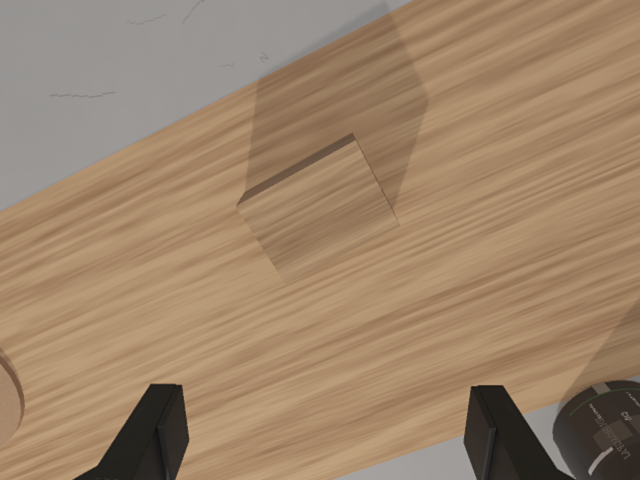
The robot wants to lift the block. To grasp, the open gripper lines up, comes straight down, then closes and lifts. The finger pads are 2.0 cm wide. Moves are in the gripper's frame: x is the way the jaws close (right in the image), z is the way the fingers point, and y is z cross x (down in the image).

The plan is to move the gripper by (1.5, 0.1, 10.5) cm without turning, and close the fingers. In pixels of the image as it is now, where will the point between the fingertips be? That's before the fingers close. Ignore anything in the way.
(356, 267)

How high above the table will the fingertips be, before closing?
1.2 cm

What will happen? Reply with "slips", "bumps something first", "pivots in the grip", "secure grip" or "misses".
bumps something first

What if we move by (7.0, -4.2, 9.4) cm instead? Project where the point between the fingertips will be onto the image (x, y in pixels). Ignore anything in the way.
(482, 188)

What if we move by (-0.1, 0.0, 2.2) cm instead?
(324, 366)

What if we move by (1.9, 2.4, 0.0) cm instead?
(387, 476)
